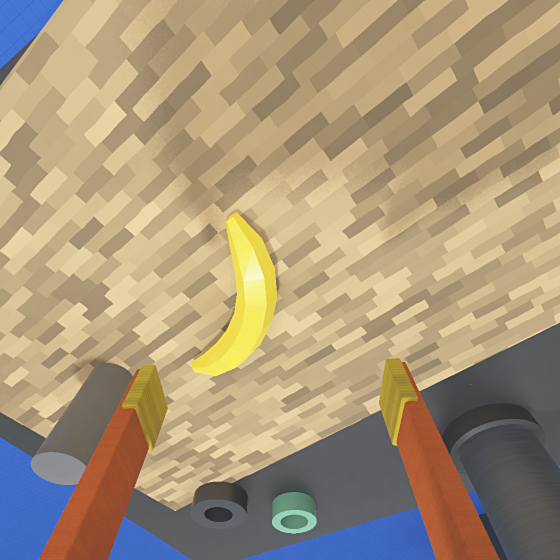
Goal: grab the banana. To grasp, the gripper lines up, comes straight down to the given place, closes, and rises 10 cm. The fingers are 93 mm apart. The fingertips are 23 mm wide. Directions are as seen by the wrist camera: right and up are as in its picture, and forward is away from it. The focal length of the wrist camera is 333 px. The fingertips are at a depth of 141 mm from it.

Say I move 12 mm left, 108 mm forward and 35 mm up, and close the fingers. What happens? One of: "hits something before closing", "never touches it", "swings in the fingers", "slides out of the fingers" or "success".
success
